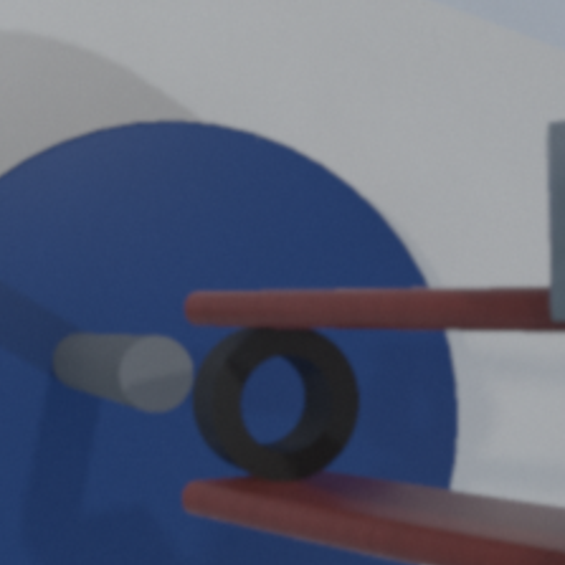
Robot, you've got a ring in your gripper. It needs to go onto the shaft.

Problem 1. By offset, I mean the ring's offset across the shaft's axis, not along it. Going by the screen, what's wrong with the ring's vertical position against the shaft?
It's low
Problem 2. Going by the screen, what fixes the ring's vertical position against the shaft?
Bring it higher
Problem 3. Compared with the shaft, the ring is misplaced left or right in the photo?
Right
